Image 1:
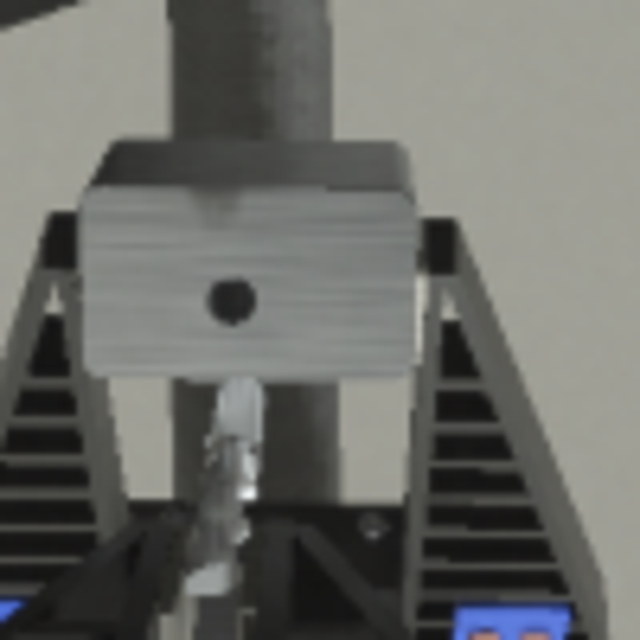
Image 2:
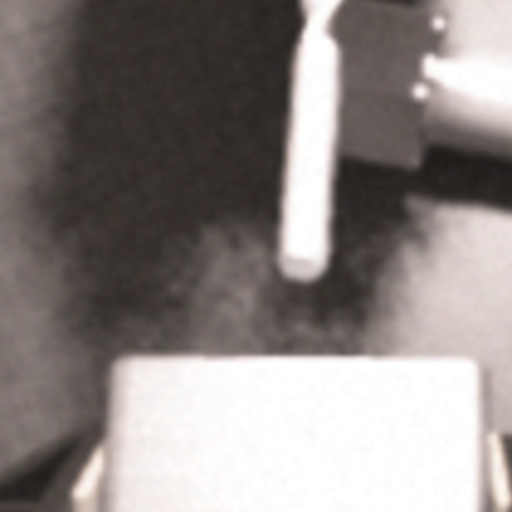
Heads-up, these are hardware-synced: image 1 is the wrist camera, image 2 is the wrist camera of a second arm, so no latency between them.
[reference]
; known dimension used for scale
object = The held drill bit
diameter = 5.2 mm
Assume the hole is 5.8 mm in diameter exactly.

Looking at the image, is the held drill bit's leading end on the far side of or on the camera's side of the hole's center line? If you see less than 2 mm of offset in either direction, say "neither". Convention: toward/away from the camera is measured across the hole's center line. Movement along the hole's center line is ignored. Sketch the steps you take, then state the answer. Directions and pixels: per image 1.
Image 1: leading end at (241, 398), hole at (231, 300)
Image 2: leading end at (302, 269), hole at (286, 387)
Let g be the gap along the axis, d the offset away from image 1's camera, and s the offset to the right in image 1
s ≈ 3.0 mm
In image 1 it looks 10.6 mm out along the axis: 0.3 g + 0.95 d - 0.02 s = 10.6
In image 2 it looks 12.6 mm out along the axis: 0.95 g + 0.29 d + 0.07 s = 12.6
Solving: g = 10.6 mm, d = 7.9 mm
Final answer: Far side
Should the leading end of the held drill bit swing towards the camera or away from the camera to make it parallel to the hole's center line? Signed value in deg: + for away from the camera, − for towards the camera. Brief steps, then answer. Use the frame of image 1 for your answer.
Leading end at (241, 398)
50 mm back along its center line: (223, 520)
If it were straight, that would be at (211, 594)
The difference has a component of 73.0 px towards the camera
At about 10.45 px/mm, that's 73.0 / 10.45 = 7.0 mm
Its rear end leans asin(7.0 / 50) = 8° that way, so its leading end points away from the camera
Final answer: -8
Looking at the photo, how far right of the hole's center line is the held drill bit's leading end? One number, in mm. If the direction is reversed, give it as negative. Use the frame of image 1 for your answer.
3.0
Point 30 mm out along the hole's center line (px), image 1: (214, 387)
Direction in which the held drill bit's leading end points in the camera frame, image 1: [-0.03, -0.14, 0.99]
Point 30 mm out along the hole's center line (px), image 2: (297, 143)
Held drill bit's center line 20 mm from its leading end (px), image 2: (313, 118)
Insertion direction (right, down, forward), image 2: [-0.01, 0.91, -0.40]
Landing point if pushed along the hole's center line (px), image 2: (298, 364)
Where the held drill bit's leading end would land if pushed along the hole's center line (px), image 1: (246, 367)
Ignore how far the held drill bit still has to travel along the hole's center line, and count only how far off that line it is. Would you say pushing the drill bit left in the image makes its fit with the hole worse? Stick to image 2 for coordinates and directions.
No
